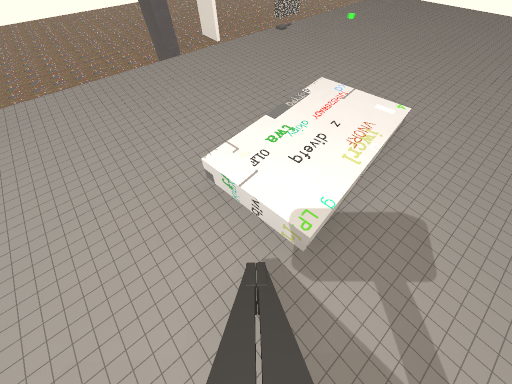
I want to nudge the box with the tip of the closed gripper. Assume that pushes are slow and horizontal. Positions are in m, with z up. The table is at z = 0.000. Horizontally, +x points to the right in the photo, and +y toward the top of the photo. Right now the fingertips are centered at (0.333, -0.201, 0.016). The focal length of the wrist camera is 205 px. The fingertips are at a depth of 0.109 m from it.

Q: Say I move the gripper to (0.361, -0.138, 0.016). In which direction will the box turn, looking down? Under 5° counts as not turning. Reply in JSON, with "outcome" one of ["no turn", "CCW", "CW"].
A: {"outcome": "no turn"}

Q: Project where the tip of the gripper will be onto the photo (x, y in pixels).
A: (295, 183)

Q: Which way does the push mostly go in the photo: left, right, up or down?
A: up

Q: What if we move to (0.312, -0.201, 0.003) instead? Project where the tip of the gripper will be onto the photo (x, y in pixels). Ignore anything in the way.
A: (220, 281)

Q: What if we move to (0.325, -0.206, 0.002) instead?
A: (242, 291)

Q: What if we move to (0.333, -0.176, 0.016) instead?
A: (256, 233)

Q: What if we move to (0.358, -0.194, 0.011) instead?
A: (300, 265)

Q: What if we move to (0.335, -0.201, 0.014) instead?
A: (261, 276)

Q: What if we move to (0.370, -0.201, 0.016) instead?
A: (326, 275)
